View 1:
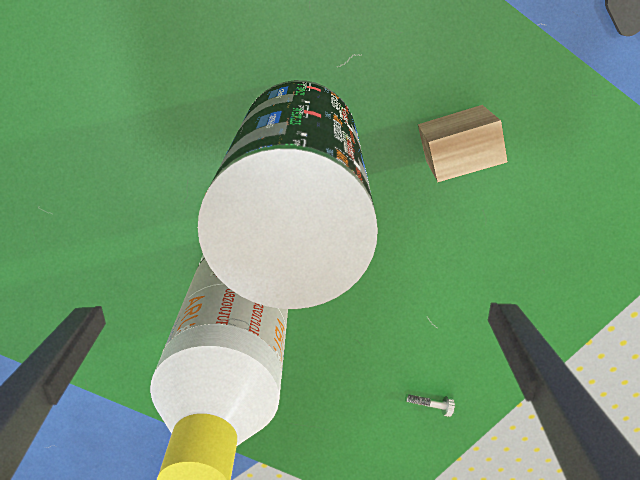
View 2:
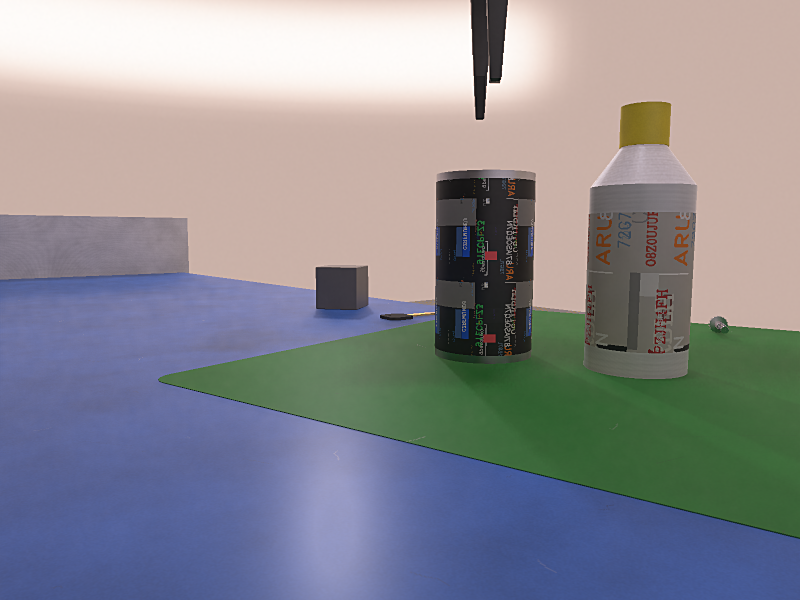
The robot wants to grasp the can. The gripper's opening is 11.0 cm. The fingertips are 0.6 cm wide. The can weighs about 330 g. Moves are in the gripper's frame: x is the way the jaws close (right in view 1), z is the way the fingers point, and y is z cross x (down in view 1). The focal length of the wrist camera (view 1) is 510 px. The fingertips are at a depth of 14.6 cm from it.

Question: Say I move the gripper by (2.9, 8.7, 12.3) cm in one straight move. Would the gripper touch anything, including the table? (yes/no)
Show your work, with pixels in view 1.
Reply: Path of the gripper's tip: (296, 312) to (359, 308)
Height above the table: 16.9 cm to 4.7 cm
After 9.9 cm, a finger hits the bottle at (205, 346).
Answer: yes

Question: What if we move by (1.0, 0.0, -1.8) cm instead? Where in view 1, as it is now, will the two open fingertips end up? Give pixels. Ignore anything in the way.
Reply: (114, 357) and (547, 353)

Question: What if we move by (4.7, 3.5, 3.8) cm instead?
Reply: (281, 328) and (568, 326)

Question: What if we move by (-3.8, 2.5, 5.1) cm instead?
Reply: (68, 289) and (345, 287)

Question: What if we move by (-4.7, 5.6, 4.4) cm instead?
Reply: (59, 362) and (325, 360)

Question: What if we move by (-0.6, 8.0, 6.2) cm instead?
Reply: (177, 374) and (412, 373)

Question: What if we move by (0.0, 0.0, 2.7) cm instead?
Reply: (134, 266) and (465, 263)

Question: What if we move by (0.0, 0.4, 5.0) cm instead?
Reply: (156, 243) and (448, 241)
